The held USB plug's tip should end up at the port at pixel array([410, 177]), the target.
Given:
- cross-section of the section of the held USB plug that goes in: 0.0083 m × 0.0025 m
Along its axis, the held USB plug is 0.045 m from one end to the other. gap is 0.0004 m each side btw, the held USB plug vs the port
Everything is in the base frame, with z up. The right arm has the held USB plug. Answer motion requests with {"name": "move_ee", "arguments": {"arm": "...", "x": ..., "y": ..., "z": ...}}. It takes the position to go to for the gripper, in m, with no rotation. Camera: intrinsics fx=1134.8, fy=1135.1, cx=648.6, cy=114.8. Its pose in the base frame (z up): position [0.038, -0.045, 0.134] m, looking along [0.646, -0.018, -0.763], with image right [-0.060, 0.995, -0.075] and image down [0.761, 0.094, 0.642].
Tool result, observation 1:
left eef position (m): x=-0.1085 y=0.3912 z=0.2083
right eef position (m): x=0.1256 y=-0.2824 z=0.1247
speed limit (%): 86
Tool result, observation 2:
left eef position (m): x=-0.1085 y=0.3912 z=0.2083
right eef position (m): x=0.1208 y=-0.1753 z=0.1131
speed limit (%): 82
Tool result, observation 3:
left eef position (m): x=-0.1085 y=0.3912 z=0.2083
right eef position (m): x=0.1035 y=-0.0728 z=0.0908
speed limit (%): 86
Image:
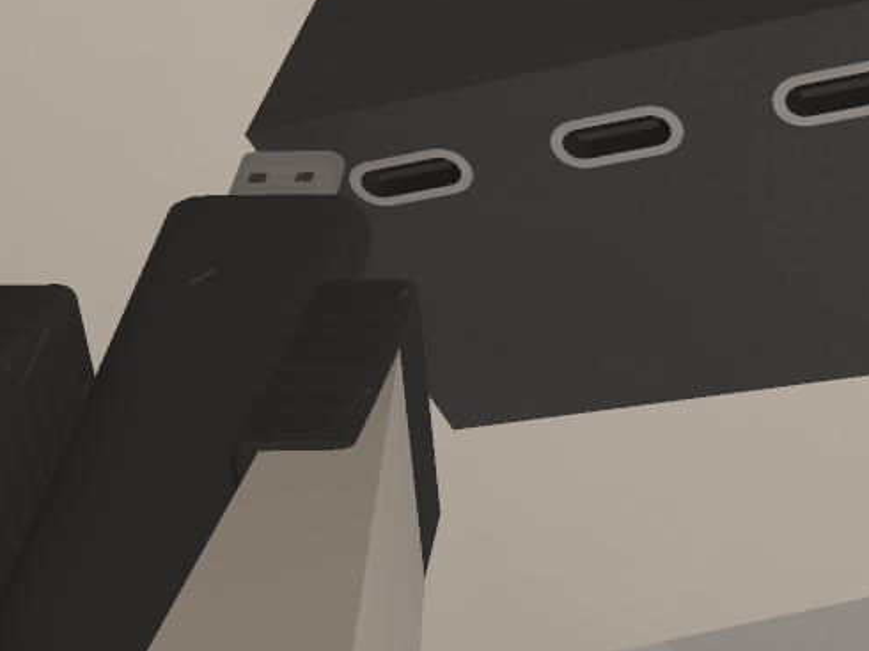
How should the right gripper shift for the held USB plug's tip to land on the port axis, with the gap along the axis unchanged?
{"name": "move_ee", "arguments": {"arm": "right", "x": 0.1057, "y": -0.0638, "z": 0.0908}}
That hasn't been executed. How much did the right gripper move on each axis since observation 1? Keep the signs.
x=-0.0221 y=0.2096 z=-0.0339
